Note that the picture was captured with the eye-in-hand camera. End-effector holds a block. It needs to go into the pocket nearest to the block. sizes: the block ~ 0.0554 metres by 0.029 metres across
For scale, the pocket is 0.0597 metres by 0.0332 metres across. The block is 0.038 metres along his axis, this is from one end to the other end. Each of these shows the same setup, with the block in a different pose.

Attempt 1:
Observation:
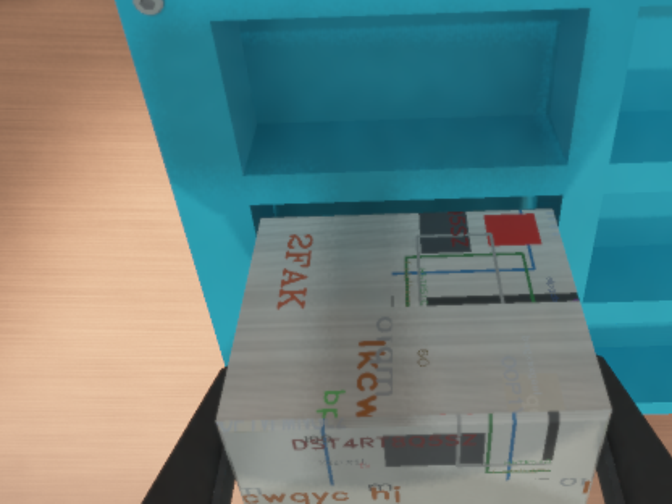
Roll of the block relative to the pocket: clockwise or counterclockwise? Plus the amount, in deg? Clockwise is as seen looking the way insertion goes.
0°

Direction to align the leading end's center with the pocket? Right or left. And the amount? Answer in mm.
0 mm

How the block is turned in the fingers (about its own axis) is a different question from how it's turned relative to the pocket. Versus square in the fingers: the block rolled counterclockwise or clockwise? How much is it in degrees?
0°
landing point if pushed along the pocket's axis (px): (408, 257)

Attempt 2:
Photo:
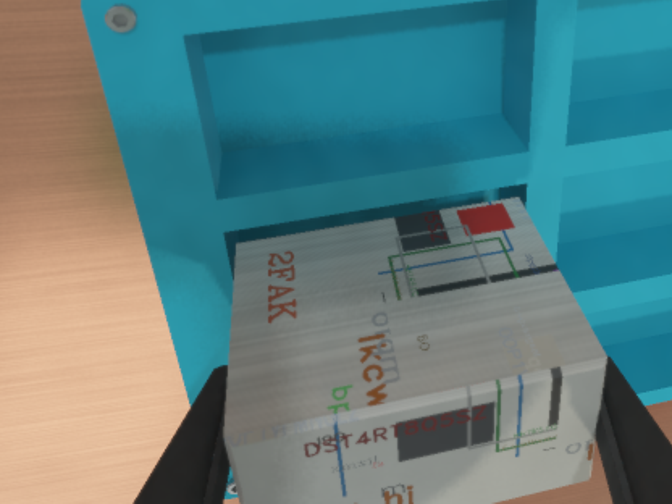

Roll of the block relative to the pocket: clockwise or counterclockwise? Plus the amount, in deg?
0°

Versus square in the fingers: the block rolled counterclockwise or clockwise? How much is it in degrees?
counterclockwise, 1°
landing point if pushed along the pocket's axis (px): (385, 270)

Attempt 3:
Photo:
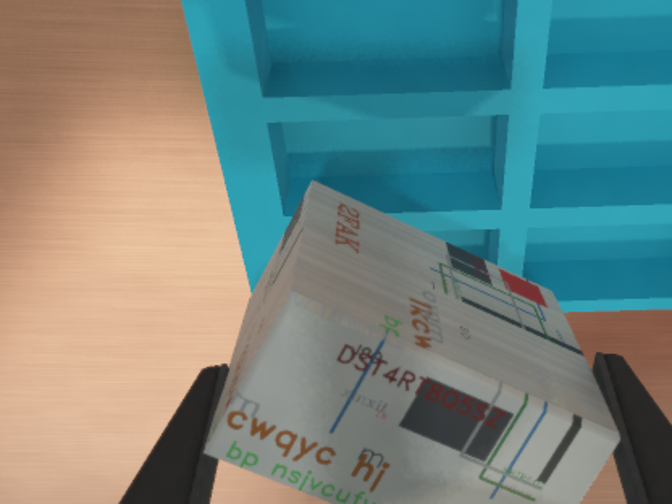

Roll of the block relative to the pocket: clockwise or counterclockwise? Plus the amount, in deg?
clockwise, 30°

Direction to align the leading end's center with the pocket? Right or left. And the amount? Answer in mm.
left, 2 mm

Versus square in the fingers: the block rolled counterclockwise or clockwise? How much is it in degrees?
clockwise, 30°
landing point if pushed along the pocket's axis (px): (399, 164)

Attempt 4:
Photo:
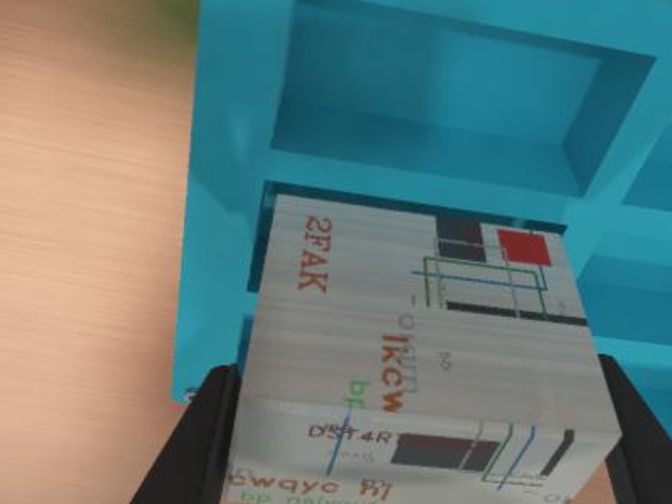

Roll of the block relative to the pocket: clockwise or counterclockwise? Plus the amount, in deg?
0°

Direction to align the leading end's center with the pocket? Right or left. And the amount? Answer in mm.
left, 1 mm

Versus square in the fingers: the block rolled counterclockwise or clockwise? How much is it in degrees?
clockwise, 15°
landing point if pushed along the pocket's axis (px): (405, 258)

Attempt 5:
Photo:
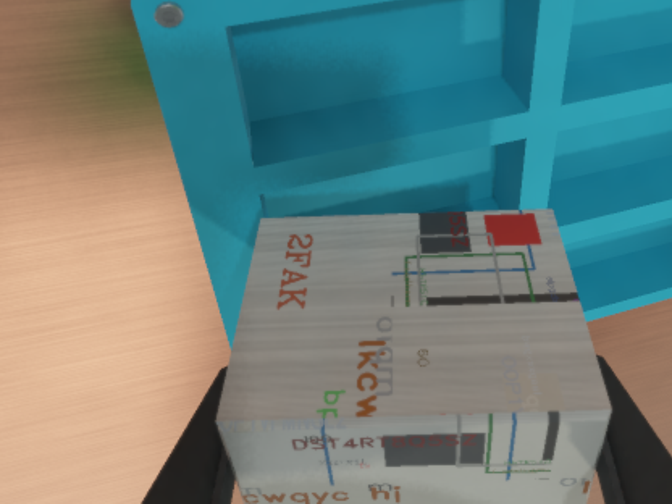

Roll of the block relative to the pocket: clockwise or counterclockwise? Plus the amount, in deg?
0°

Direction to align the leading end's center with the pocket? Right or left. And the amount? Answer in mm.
right, 1 mm

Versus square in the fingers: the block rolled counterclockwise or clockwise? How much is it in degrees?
0°
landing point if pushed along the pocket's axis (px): (389, 202)

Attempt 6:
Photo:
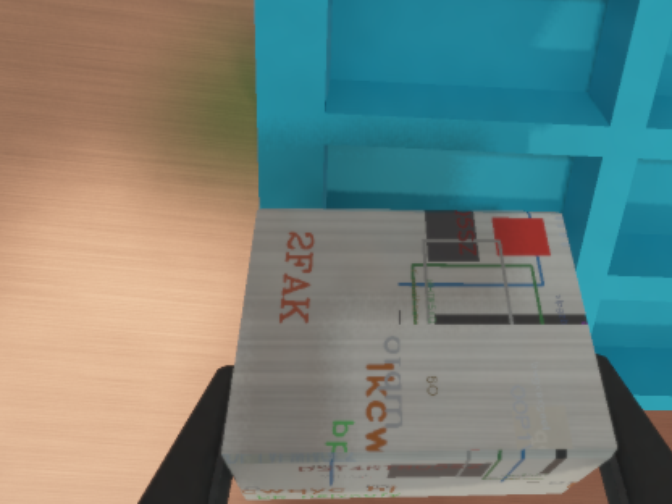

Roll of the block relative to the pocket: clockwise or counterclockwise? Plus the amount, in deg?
0°

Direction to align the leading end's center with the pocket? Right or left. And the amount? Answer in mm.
right, 11 mm

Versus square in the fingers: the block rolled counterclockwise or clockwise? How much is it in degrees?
clockwise, 6°
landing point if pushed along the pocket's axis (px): (402, 196)

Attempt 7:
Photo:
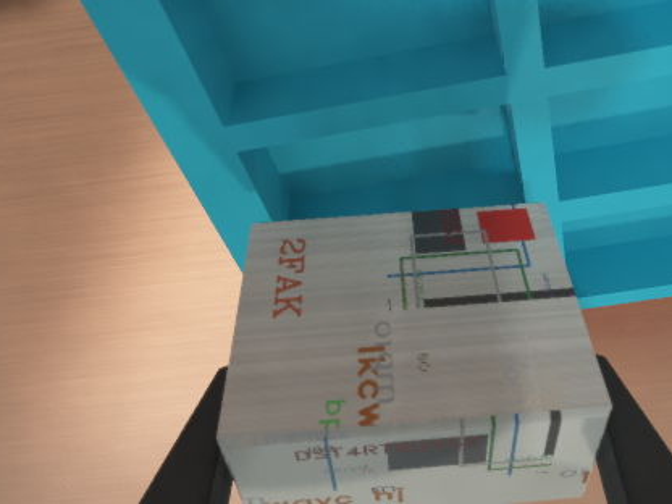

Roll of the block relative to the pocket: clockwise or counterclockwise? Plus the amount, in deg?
clockwise, 11°

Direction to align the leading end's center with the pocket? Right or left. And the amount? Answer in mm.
left, 2 mm

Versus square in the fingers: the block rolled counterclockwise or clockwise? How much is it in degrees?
0°
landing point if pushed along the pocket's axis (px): (398, 184)

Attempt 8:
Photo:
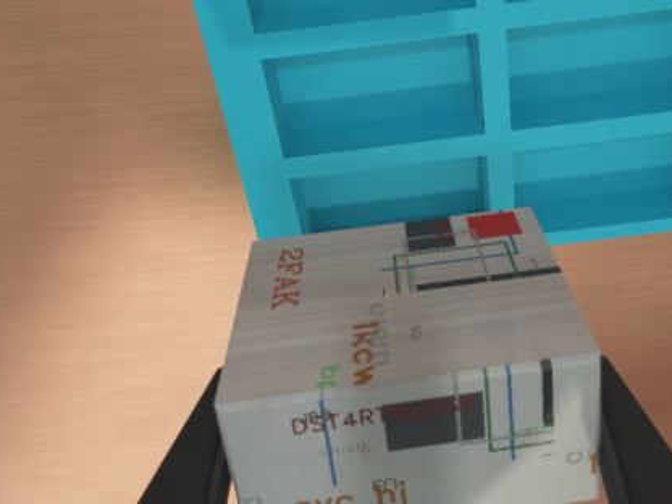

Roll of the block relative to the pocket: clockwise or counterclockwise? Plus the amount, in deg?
clockwise, 2°

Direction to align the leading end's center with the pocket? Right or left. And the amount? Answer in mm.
left, 3 mm

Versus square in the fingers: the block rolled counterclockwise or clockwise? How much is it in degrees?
counterclockwise, 3°
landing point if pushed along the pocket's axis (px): (390, 125)
